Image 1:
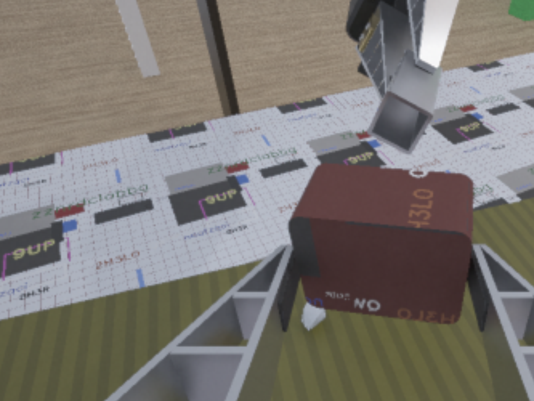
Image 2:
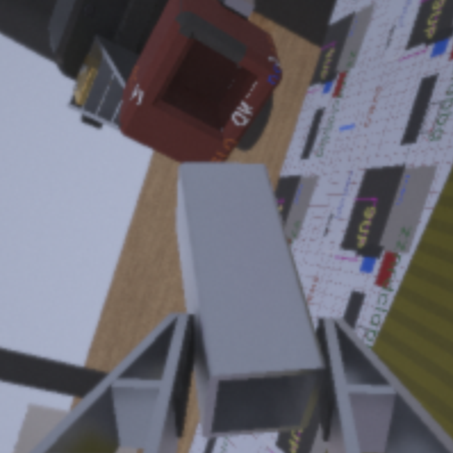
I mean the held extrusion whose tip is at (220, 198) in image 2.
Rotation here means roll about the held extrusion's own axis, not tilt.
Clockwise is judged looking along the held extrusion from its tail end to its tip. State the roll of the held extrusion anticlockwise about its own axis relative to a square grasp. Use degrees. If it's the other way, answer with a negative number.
-7

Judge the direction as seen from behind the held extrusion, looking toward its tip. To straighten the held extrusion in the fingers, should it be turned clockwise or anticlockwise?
Anticlockwise

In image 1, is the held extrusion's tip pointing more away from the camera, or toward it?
Toward

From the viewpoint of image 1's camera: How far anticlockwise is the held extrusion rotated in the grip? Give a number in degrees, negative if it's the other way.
+7

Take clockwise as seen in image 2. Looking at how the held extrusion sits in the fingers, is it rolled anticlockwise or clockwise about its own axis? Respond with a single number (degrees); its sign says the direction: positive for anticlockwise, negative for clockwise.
-7
